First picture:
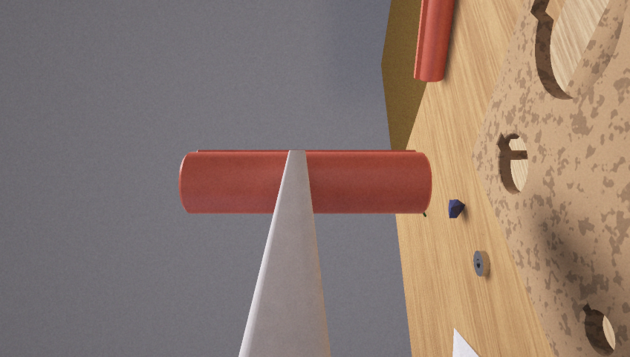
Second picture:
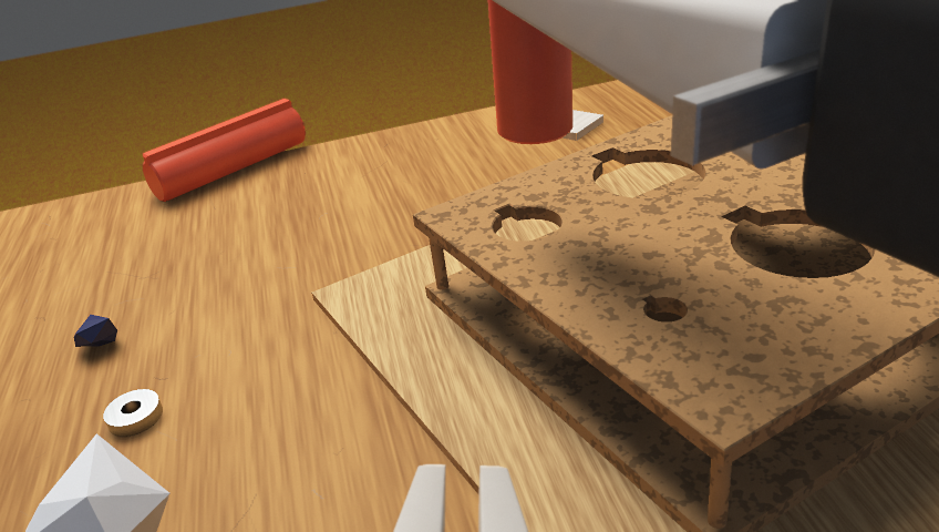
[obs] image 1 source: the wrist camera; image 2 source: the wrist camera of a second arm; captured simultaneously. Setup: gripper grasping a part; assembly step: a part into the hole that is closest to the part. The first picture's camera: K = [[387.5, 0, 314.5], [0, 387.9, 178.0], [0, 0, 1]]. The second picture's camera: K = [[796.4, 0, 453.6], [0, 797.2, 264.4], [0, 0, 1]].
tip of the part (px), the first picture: (423, 182)
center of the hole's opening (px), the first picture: (511, 164)
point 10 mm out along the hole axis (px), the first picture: (488, 164)
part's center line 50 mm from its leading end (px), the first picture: (302, 182)
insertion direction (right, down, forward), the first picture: [1.00, -0.02, -0.02]
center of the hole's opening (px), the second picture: (527, 222)
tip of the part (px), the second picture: (535, 130)
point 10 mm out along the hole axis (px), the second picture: (524, 198)
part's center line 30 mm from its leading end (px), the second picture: (531, 41)
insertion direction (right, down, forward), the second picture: [0.12, 0.84, 0.52]
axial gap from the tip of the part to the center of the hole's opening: 39.3 mm
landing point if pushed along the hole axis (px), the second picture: (542, 232)
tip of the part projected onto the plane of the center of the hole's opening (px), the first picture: (520, 180)

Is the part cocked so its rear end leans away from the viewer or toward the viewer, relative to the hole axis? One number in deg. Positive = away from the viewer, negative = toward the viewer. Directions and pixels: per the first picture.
-1.4

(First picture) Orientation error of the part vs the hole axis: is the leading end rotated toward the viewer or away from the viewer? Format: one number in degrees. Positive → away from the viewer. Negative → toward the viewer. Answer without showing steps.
1.4

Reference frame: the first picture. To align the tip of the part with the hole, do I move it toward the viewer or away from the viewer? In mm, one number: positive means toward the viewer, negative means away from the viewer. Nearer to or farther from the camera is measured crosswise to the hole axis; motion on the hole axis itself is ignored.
-7.0

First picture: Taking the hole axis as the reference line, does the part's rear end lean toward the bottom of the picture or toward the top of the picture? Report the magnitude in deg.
up, 1.3°

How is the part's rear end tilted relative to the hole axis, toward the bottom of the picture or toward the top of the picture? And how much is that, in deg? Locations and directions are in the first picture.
up, 1.3°

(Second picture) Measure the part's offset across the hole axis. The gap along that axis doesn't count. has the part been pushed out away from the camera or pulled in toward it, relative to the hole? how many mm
pulled in toward the camera, 8.3 mm

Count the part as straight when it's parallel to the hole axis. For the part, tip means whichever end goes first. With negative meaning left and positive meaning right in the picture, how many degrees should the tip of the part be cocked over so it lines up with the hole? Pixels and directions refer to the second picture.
1.7°

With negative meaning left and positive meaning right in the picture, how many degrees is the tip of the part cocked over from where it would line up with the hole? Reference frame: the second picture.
-1.7°
